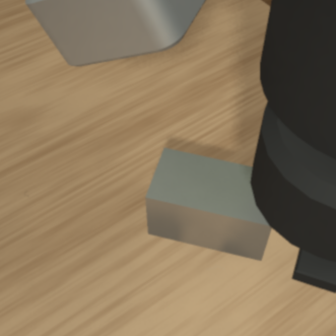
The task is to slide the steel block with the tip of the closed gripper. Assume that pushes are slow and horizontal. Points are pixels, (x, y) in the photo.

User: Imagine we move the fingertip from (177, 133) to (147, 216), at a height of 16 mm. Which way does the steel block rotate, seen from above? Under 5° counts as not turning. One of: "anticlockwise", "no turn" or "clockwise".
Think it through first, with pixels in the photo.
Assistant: In the photo, it goes mostly down.
The center of mass is at (212, 204).
The push's line passes left of the center of mass.
Pushing down, left of the center of mass, turns it counterclockwise.
Answer: anticlockwise
